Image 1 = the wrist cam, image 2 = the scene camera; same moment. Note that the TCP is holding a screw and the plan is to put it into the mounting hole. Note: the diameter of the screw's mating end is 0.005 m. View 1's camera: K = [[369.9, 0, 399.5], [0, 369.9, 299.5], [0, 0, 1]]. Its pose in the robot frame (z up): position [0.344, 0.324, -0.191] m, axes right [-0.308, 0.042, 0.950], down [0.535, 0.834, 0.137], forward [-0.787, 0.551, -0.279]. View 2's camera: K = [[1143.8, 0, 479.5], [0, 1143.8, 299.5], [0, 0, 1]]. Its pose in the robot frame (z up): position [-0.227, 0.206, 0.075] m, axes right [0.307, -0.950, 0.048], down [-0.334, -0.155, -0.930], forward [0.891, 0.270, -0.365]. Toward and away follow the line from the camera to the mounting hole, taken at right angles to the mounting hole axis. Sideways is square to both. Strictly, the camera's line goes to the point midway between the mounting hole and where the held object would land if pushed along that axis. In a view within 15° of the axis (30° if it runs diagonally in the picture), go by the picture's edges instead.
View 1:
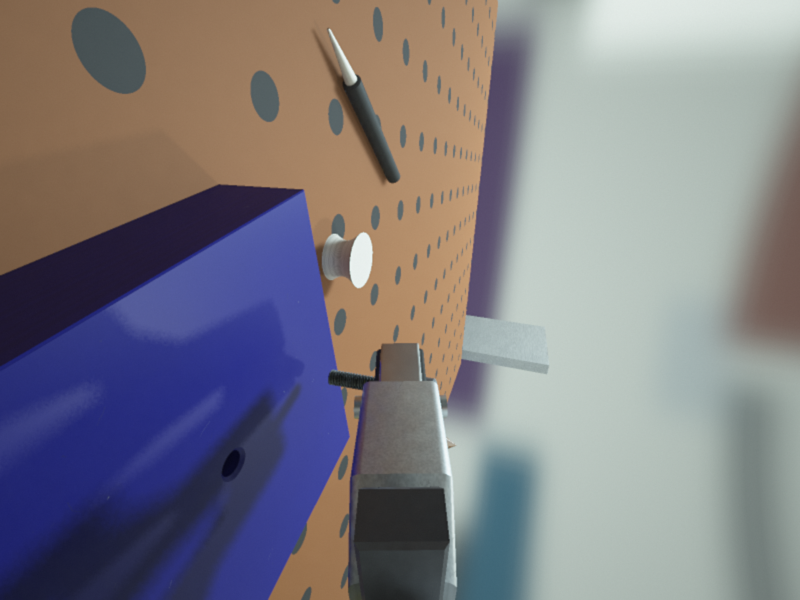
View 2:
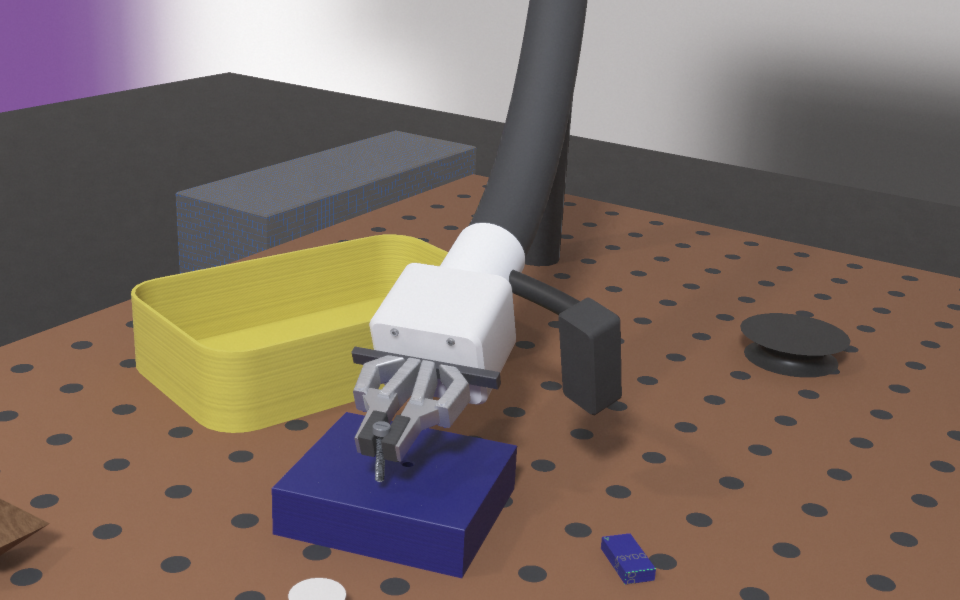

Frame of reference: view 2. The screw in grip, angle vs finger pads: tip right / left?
Left
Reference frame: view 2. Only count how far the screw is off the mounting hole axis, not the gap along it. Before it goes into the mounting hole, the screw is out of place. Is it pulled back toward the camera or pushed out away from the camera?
Pulled back
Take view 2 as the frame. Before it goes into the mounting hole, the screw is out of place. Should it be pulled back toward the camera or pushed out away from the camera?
Pushed out
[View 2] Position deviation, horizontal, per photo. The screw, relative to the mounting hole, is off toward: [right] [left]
Left
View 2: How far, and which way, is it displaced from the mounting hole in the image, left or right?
15.3 mm left
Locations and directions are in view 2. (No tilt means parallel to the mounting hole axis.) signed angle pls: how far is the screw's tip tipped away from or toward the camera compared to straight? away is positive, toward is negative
+2°
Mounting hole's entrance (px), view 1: (233, 464)
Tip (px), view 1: (331, 377)
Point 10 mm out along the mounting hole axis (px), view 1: (268, 475)
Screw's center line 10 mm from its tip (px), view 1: (360, 382)
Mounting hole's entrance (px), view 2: (407, 463)
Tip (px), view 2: (379, 479)
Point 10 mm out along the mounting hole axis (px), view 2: (408, 447)
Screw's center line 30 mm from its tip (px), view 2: (381, 431)
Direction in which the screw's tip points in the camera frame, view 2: [-0.07, 0.92, 0.39]
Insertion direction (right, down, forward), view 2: [-0.05, 0.93, 0.36]
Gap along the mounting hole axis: 8.1 mm
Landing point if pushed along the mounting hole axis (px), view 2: (379, 492)
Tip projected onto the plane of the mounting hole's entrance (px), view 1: (308, 372)
